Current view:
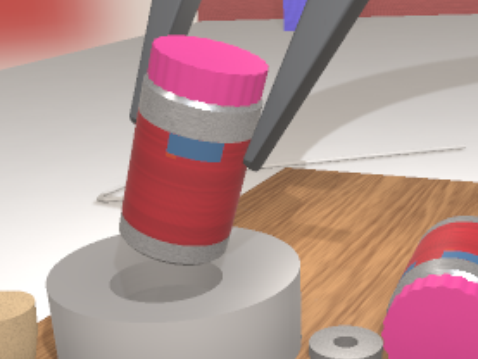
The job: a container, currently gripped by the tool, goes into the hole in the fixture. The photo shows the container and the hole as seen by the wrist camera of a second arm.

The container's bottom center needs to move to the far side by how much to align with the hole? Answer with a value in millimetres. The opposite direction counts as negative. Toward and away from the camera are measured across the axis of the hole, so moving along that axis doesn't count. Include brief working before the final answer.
Bottom at (172, 239), hole at (166, 278)
Gap along the axis ≈ 14.6 mm
Pushed straight in, it lands at (175, 269)
Its miss has a component of 8.3 px to the far side
Scale that way ≈ 0.86 px/mm
Offset = 8.3 / 0.86 = 9.7 mm
Answer: -9.7
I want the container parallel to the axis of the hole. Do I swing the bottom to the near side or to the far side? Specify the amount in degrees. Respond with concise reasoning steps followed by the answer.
If it were straight, the container would be seen about 70° from end-on
It's seen about 62° from end-on
Its top leans 70 - 62 = 8° to the near side, so its bottom points to the far side
Answer: near side, 8 deg
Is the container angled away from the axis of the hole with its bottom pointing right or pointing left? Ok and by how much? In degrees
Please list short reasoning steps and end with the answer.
Bottom at (172, 239)
50 mm back along its center line: (194, 132)
If it were straight, that would be at (162, 125)
The difference has a component of 31.6 px right
At about 2.44 px/mm, that's 31.6 / 2.44 = 13.0 mm
Its top leans asin(13.0 / 50) = 15° that way, so its bottom points left
Answer: left, 15 deg
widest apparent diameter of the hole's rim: 114 px
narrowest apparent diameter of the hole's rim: 44 px
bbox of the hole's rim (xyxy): [109, 257, 222, 302]
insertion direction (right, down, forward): [0.07, 0.91, 0.41]
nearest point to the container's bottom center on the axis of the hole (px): (163, 247)
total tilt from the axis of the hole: 17 deg
